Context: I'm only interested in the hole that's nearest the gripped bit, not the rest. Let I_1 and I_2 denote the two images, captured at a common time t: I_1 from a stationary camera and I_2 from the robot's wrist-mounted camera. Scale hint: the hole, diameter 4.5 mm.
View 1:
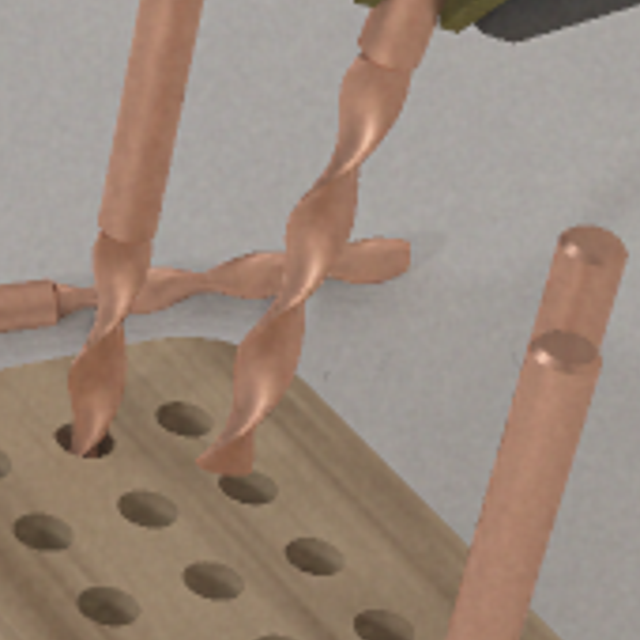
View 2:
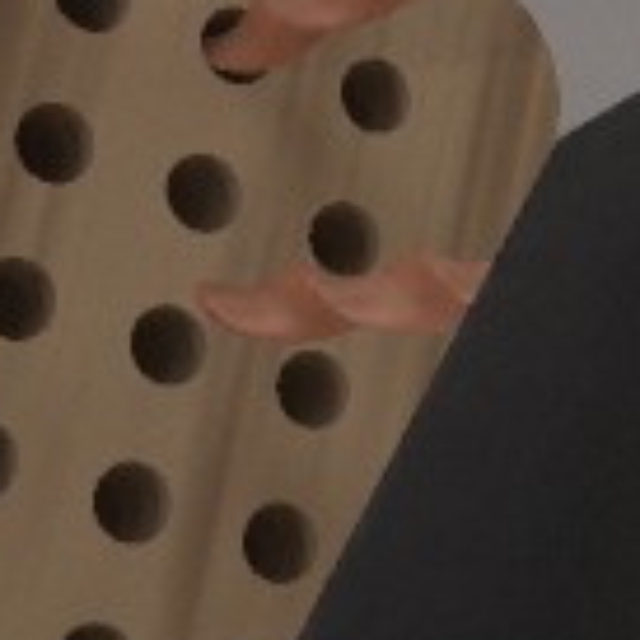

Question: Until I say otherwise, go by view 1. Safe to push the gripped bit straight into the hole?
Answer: No. Swing the gripped bit's tail end 7.5° left, pivoting on its leading end. Move the gripped bit 1 mm right and 1 mm to the far side. Then push it straight in.
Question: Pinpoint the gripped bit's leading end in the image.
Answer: (223, 467)
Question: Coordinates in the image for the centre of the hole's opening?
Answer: (213, 580)
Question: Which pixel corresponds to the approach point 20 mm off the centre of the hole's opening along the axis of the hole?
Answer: (268, 345)
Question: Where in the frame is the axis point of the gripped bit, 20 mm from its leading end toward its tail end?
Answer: (319, 226)
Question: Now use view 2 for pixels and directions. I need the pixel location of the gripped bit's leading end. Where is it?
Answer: (224, 308)
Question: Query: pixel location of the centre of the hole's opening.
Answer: (168, 345)
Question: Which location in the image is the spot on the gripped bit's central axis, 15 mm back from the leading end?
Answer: (381, 293)
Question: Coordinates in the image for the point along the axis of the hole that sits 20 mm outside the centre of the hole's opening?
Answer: (329, 291)
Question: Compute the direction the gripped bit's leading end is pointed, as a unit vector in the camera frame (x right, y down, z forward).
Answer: [-0.63, 0.06, 0.77]
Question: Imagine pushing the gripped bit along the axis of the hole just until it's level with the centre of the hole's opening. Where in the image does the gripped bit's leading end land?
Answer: (149, 334)
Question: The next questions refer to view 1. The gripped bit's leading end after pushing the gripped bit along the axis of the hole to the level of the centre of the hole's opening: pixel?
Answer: (197, 582)
